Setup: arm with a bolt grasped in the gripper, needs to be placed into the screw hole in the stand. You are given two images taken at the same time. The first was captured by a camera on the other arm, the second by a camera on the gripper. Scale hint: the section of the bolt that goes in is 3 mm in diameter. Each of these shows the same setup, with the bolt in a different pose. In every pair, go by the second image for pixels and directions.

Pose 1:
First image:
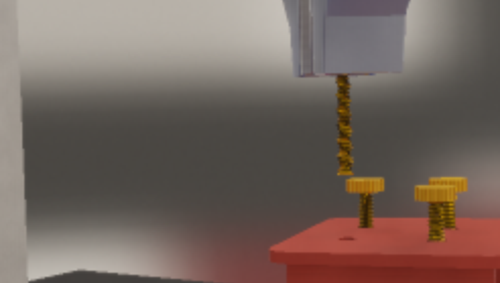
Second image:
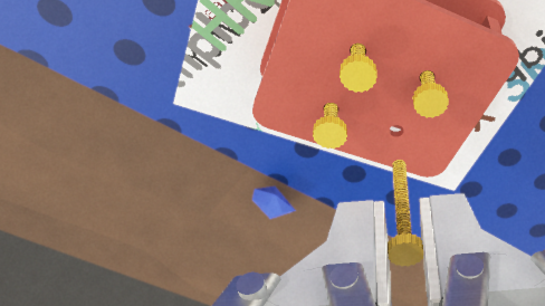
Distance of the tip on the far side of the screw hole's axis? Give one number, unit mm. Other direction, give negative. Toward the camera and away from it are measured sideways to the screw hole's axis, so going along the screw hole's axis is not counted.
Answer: 0.0
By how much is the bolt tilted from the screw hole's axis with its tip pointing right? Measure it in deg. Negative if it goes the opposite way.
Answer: 0.0

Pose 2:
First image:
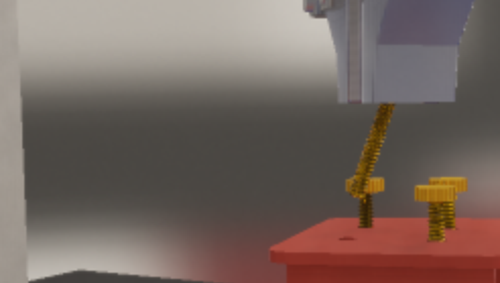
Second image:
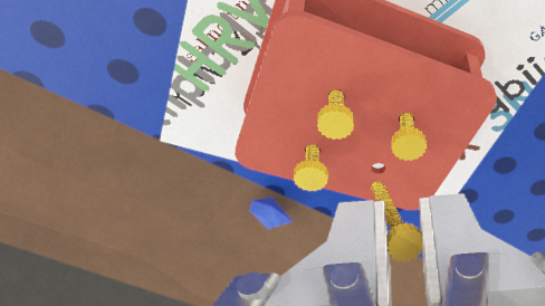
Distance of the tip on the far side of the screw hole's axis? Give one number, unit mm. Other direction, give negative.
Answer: -1.8
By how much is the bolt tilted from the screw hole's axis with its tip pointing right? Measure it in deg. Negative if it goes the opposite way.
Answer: -11.0
